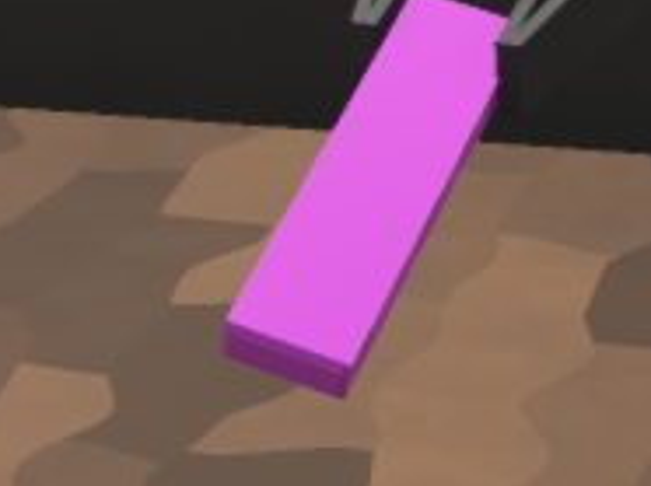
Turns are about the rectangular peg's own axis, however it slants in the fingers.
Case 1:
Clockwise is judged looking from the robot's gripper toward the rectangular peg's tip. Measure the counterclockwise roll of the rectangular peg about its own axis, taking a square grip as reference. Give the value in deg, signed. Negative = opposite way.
14

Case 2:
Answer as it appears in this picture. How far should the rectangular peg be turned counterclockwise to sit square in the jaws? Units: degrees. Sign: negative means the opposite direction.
14

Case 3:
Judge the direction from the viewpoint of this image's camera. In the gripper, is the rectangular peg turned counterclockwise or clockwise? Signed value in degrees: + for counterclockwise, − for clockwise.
-14
